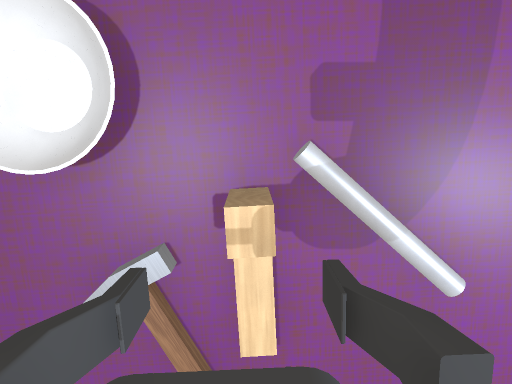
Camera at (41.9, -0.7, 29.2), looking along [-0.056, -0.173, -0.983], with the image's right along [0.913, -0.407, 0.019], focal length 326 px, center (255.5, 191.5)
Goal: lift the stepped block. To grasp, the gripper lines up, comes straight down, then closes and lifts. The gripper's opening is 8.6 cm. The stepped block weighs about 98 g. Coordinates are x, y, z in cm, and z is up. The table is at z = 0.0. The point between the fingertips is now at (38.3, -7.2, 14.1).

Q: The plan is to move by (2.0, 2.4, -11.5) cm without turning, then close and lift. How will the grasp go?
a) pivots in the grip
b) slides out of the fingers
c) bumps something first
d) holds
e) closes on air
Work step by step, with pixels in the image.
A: Open fingertips: (199, 188) and (304, 184)
Their height above the table: 2.6 cm
Way in: clear.
The fingers overlap it by 4.7 cm from their tips.
Width at the pads: 3.4 cm
Once gripped, the pads press on it head-on.
Weight: about 98 g
Center of mass: (252, 252), 5.2 cm horizontally from the middle of where it's gripped
The pads can hold that.
Answer: d

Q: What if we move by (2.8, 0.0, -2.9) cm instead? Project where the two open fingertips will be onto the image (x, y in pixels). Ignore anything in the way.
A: (208, 245) and (356, 238)

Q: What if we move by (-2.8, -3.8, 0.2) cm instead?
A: (133, 374) and (301, 366)

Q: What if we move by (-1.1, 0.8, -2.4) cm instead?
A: (138, 263) and (290, 257)

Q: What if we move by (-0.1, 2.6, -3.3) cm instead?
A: (143, 223) and (292, 217)

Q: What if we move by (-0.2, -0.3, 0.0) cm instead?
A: (147, 294) and (320, 287)

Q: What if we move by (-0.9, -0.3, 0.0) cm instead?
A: (135, 300) and (308, 293)

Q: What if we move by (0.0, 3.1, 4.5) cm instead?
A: (67, 273) and (317, 263)
